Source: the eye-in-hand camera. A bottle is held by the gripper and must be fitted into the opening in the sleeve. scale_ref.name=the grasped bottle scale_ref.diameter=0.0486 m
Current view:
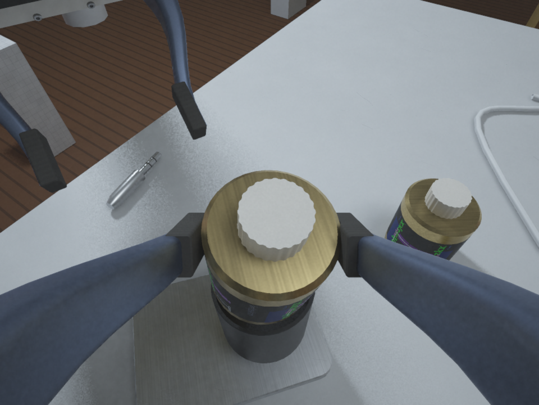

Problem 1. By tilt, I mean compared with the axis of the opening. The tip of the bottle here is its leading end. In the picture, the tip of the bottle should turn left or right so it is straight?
right

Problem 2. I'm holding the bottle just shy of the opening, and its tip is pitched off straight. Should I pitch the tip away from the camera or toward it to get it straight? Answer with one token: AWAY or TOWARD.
TOWARD

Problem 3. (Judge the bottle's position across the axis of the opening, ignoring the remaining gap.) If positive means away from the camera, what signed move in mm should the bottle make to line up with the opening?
+2.7 mm
